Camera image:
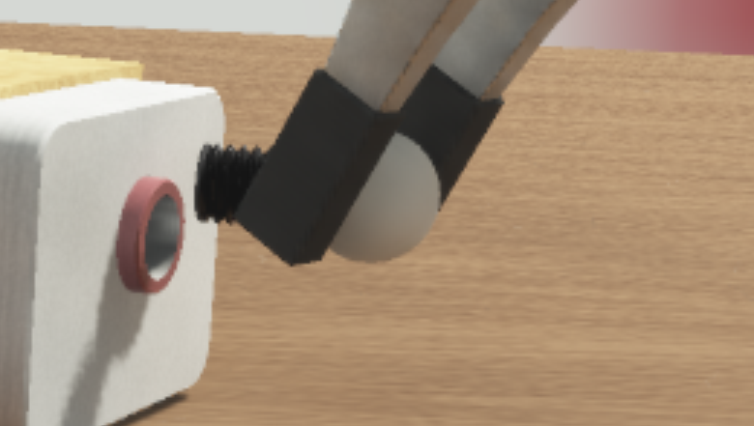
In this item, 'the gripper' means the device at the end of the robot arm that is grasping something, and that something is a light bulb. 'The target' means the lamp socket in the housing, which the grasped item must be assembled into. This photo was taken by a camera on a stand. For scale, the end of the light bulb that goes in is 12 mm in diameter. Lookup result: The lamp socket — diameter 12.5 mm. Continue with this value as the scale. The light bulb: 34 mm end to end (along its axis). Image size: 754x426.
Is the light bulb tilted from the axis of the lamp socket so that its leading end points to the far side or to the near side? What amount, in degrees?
13° to the near side
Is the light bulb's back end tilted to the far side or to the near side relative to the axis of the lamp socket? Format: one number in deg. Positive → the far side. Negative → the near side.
13
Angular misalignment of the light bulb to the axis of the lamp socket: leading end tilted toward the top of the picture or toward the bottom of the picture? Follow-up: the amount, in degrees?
3° down
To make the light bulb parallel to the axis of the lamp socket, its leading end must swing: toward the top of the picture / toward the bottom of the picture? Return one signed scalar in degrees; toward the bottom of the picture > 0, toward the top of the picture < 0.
-3
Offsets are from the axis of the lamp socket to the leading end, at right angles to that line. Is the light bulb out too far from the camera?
No
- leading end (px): (201, 182)
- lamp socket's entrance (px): (162, 237)
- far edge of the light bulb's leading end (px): (208, 184)
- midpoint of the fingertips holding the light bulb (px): (329, 230)
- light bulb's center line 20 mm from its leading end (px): (339, 193)
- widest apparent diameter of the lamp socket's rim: 85 px
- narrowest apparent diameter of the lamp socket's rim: 33 px
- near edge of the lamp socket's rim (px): (145, 235)
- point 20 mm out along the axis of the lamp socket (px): (289, 254)
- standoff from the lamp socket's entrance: 0.0059 m
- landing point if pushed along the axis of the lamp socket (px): (164, 177)
